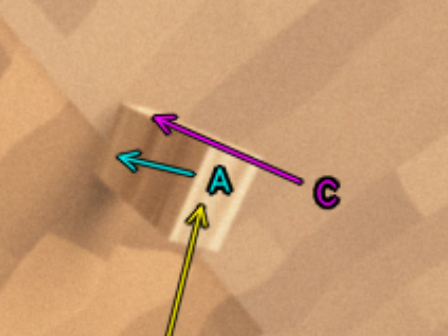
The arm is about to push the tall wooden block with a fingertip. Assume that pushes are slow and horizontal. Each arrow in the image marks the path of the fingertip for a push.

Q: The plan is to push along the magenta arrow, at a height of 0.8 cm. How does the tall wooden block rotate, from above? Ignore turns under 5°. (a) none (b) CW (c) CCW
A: c
